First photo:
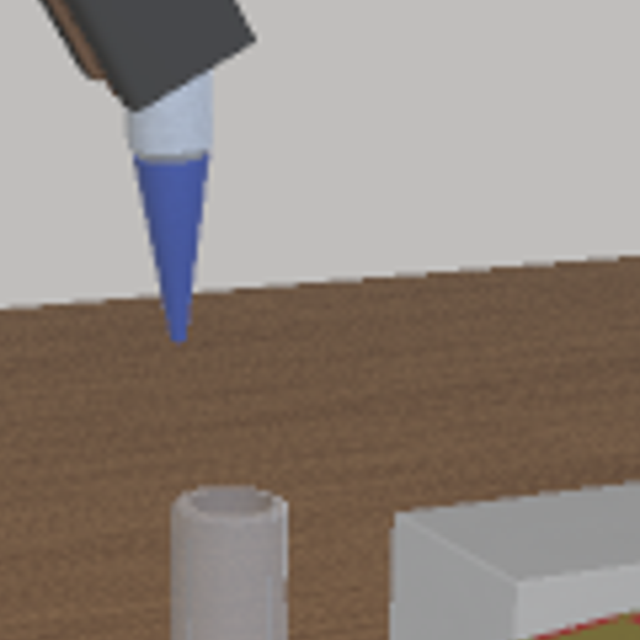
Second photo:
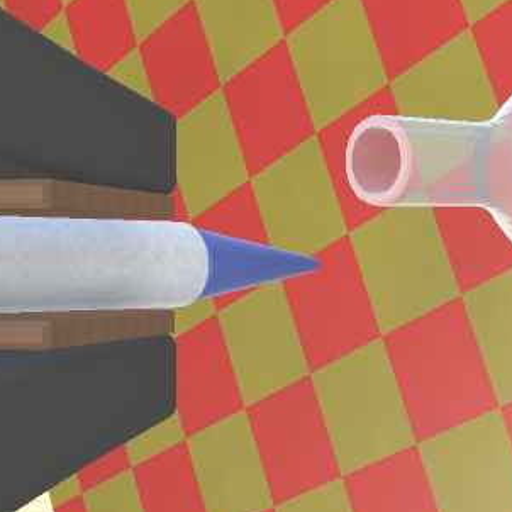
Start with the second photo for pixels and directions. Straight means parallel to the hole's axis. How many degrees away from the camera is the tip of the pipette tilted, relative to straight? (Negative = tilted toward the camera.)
3°

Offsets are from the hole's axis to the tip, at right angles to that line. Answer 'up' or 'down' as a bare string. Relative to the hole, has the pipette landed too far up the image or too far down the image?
down

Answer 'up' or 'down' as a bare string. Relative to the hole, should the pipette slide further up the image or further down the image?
up

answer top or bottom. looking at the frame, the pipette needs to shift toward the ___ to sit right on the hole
top

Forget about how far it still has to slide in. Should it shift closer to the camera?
No

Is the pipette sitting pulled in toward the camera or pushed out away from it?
Pulled in toward the camera, 2.8 mm.

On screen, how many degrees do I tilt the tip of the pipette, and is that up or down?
2°, up

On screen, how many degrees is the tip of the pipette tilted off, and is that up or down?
2°, down

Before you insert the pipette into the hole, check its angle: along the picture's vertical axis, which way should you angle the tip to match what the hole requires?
Up
